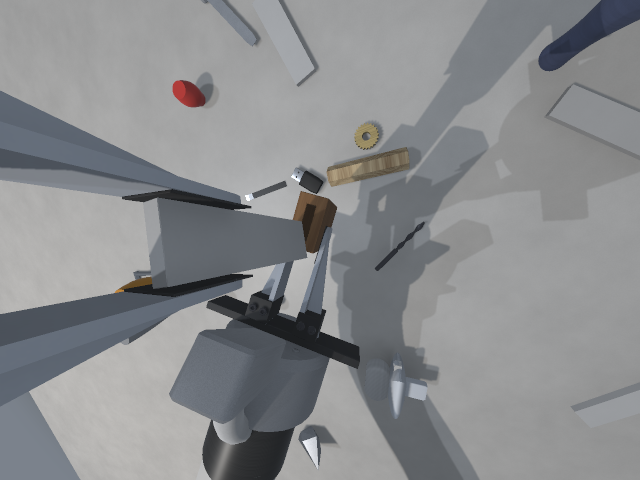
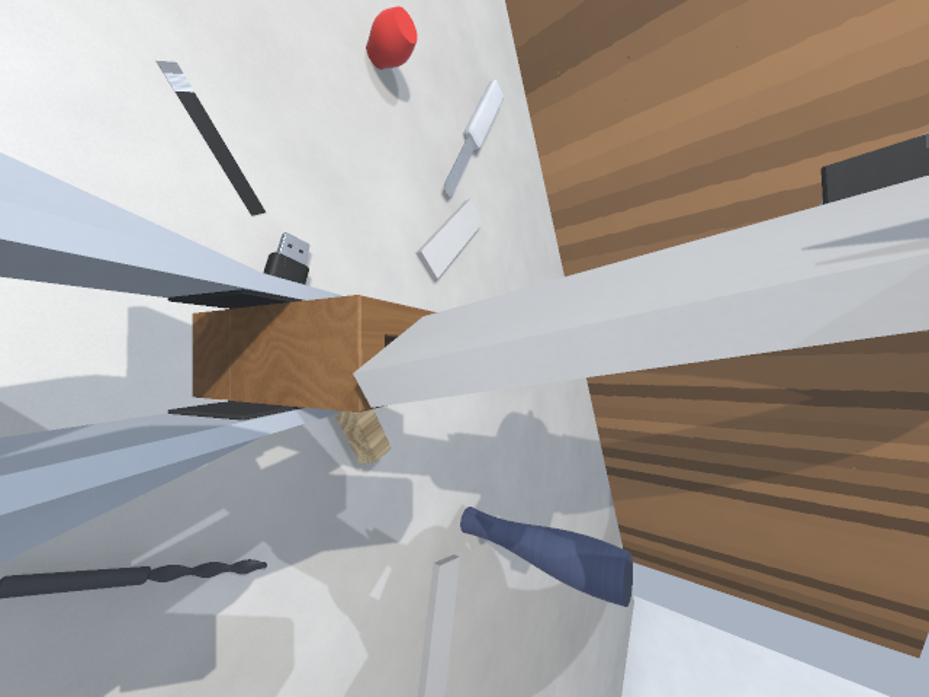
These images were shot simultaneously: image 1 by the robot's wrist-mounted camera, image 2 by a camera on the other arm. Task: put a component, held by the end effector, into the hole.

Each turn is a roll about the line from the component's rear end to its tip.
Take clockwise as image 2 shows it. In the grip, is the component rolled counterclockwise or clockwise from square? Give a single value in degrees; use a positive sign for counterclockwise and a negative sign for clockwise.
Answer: 8

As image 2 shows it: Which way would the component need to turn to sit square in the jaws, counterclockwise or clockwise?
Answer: clockwise

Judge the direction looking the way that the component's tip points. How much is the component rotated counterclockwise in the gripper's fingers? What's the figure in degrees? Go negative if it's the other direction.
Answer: 8

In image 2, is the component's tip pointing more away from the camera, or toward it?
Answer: away
